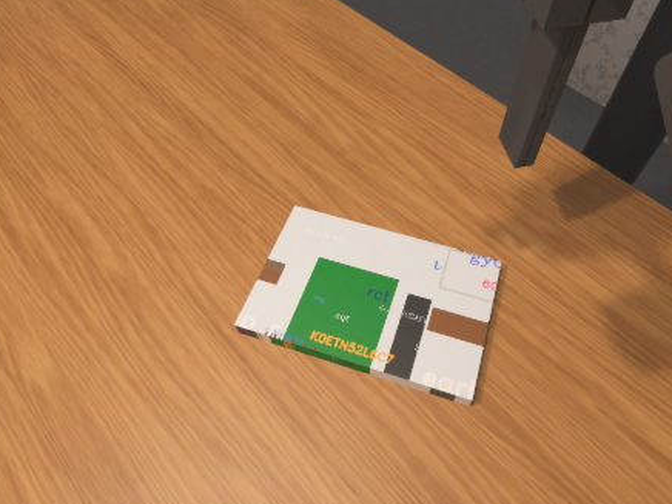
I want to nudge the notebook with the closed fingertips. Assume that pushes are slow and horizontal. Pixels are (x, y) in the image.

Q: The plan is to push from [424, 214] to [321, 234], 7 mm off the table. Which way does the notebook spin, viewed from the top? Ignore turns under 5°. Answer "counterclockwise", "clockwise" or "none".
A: counterclockwise
